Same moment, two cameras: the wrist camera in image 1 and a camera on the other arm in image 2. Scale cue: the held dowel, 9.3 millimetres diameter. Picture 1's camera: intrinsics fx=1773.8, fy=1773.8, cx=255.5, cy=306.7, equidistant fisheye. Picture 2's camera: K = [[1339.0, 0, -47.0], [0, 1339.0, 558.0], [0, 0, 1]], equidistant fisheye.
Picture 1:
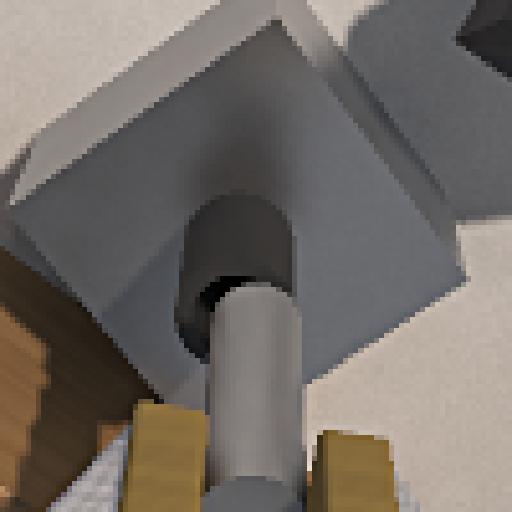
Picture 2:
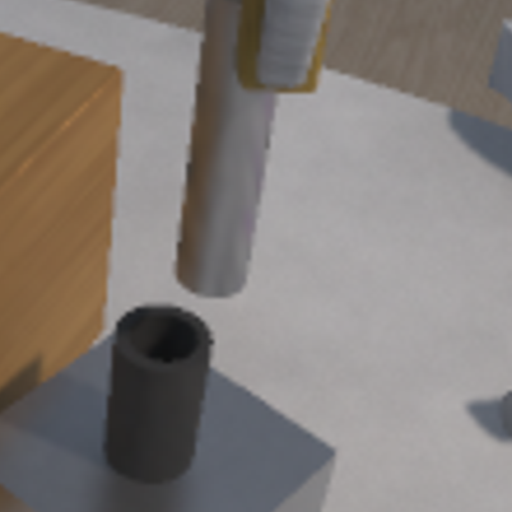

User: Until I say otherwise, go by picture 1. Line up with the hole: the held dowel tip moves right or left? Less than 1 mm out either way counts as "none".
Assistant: Left
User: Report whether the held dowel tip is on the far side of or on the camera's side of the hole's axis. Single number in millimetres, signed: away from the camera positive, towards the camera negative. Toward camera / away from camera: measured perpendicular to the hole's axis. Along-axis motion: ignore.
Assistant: -4.5
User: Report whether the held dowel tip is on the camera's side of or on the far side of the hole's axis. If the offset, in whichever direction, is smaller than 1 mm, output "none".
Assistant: Camera's side
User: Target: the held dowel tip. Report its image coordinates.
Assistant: [256, 325]
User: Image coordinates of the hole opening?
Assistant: [235, 316]
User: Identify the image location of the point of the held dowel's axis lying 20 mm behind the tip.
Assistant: [254, 409]
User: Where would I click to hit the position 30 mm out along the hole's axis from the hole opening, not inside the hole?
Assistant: [228, 438]
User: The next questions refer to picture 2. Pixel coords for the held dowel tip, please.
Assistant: [210, 274]
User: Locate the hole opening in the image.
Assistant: [163, 337]
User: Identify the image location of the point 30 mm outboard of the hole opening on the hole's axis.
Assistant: [185, 155]
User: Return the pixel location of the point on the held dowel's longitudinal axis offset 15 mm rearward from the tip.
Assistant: [224, 180]
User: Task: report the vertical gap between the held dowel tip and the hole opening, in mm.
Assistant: 12.8
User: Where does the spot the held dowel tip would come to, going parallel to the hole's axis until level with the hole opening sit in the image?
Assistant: [199, 346]
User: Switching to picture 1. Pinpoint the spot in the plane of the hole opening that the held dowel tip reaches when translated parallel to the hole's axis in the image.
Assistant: [257, 279]
